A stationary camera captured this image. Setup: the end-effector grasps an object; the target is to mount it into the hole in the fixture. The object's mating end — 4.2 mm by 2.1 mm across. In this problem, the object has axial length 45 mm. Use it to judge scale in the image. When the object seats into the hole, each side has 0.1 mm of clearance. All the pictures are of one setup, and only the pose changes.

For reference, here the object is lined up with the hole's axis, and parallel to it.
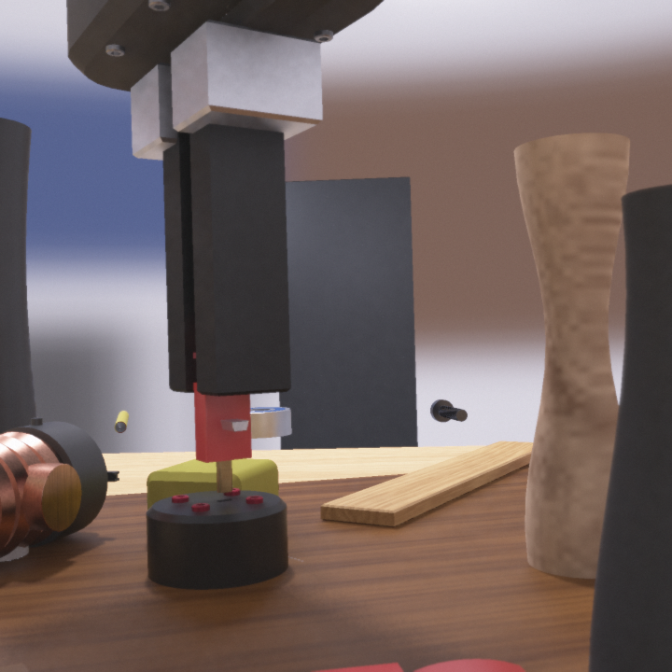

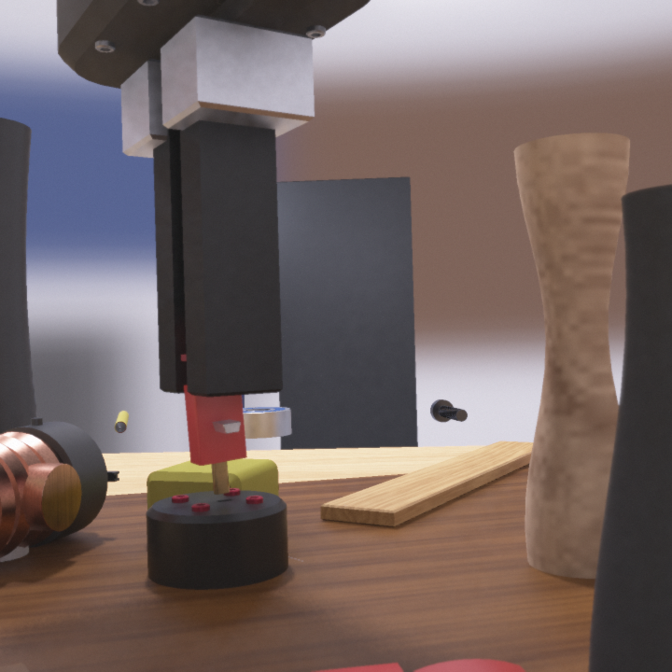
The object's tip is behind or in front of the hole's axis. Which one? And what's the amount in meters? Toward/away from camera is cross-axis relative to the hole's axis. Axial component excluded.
in front, 0.0017 m

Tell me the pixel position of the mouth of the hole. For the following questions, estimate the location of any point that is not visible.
(225, 500)
